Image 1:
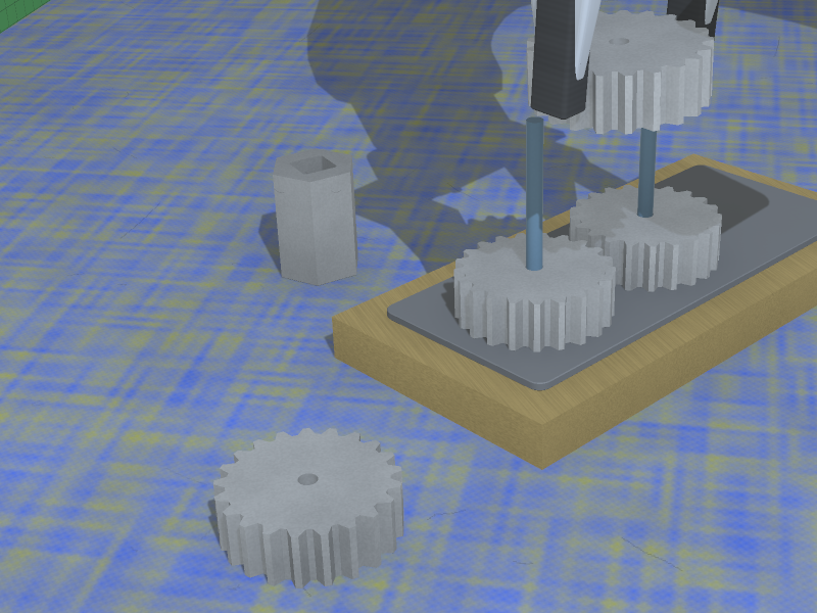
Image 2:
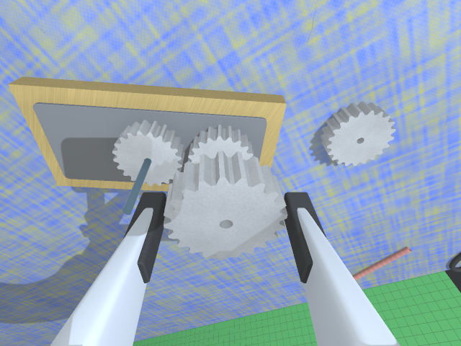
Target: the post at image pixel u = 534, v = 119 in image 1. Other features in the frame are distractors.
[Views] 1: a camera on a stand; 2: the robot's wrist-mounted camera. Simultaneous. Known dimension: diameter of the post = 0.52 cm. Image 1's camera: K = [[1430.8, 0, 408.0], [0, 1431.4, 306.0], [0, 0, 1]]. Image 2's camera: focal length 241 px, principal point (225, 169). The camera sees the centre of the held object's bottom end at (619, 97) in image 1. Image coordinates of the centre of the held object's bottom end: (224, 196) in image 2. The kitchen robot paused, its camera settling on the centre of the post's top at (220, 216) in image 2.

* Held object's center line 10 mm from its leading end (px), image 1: (619, 62)
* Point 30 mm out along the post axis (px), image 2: (219, 264)
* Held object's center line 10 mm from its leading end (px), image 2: (225, 212)
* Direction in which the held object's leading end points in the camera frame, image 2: [-0.06, -0.62, 0.78]
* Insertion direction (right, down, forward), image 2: [0.00, -0.63, 0.78]
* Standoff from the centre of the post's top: 14.6 mm
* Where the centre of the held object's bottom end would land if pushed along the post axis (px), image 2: (224, 175)
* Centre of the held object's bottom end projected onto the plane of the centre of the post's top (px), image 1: (617, 146)
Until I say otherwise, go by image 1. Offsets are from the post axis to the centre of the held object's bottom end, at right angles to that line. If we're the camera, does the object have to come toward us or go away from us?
away from us
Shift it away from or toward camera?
Away
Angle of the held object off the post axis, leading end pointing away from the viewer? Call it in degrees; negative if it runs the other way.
+3
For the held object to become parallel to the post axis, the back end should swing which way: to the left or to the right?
Right
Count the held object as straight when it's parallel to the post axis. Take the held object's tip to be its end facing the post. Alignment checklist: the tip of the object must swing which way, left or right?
left
